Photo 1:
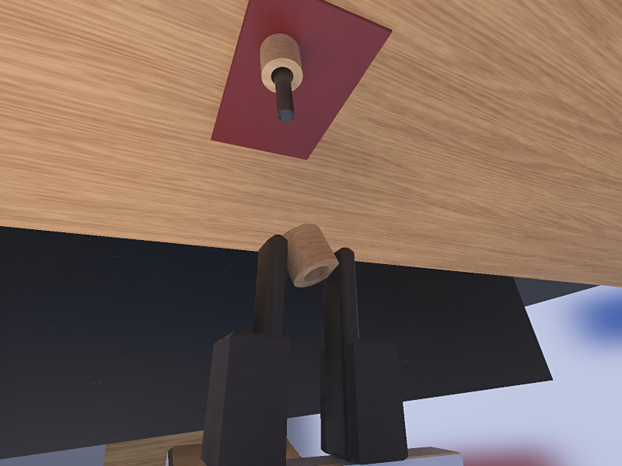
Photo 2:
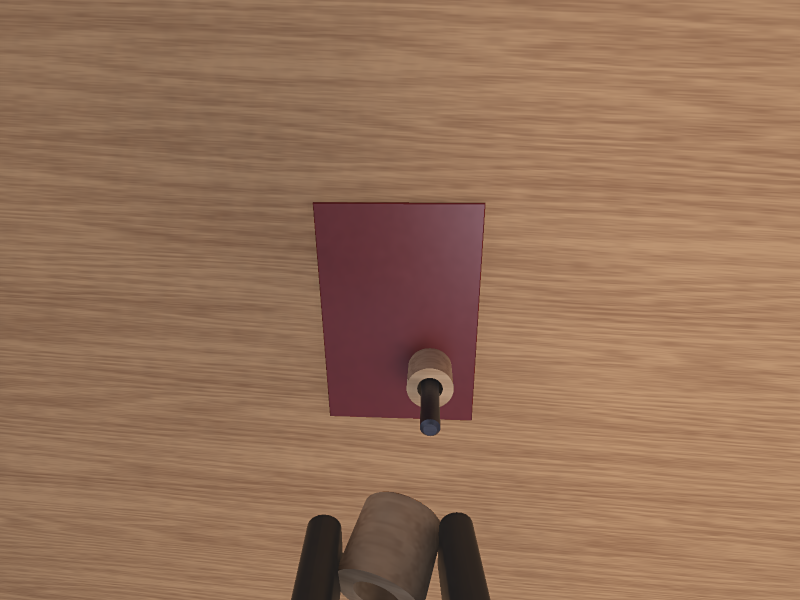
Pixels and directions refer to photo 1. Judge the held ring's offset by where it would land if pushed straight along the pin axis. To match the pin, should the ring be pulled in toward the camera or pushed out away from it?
Pulled in
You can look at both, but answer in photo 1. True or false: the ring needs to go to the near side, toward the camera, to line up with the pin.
True
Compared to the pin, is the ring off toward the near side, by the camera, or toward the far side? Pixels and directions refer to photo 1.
Toward the far side, 14.7 mm.
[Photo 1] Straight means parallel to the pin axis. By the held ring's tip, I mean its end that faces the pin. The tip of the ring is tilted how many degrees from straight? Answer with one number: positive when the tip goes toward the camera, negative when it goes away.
-4°
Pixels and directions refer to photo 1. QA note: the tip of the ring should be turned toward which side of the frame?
Right
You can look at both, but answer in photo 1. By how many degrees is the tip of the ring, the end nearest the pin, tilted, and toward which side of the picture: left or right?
19° to the left
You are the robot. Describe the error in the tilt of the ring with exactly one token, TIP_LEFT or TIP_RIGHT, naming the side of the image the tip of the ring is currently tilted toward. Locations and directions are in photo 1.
TIP_LEFT
